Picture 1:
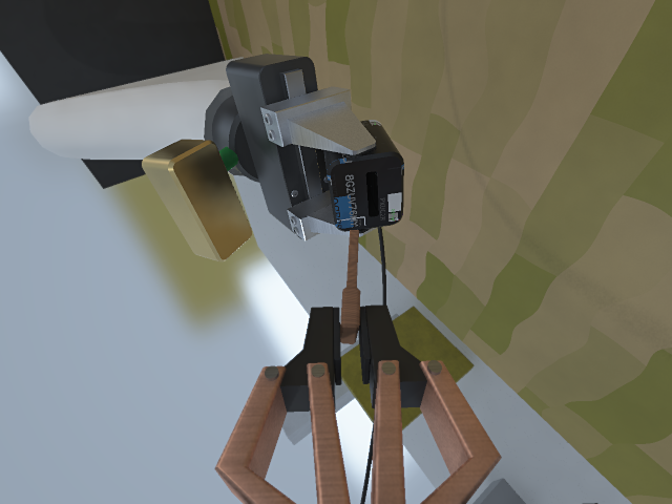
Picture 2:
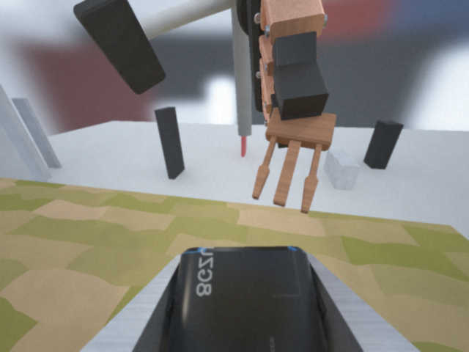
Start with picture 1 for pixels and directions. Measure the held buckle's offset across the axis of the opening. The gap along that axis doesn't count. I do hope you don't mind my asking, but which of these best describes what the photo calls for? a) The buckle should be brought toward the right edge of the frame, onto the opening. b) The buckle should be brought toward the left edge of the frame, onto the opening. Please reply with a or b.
a
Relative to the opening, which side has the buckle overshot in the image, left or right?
Left
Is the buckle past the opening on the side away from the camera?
Yes
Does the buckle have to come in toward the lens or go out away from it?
in
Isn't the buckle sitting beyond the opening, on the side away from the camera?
Yes
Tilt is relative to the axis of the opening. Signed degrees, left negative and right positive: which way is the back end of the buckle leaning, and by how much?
-14°
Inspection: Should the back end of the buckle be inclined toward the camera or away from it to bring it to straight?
The back end should be inclined 19° toward the camera.
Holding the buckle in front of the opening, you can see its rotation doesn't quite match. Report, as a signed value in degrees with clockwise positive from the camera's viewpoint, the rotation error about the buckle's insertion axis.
+7 degrees
